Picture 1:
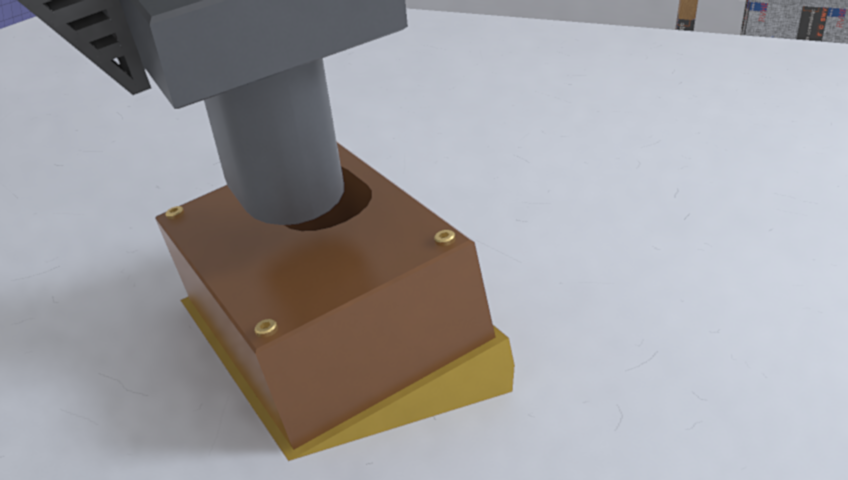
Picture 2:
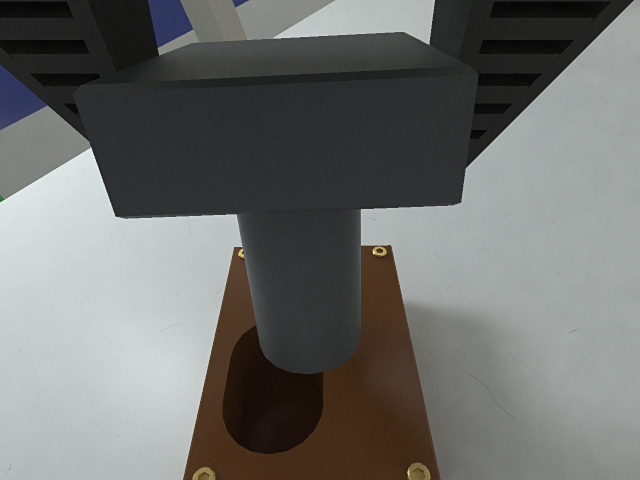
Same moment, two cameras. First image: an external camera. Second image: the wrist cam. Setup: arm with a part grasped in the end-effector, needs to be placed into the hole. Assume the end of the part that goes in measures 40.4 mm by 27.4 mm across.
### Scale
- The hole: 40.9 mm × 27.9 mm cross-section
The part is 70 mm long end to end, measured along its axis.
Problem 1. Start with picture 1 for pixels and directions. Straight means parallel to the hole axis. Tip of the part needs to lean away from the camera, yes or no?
No

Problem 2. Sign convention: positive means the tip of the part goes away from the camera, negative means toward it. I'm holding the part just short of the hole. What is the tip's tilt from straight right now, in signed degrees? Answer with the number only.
9

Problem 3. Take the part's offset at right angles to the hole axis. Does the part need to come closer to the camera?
No.

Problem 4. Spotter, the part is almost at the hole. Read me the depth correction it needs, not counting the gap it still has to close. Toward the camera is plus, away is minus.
-12.9 mm

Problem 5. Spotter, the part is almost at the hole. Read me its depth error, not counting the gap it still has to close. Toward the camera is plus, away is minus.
+12.9 mm

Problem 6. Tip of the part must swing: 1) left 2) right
2

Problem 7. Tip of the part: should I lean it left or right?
Right.

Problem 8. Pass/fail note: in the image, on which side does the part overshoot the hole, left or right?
Left
